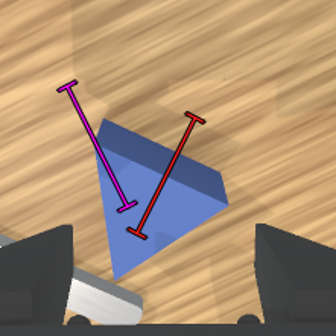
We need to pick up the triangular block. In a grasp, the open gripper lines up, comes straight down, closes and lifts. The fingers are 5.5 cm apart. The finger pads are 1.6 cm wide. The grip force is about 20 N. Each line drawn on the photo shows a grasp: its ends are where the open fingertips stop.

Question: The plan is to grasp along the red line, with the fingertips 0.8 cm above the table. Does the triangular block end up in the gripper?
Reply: No
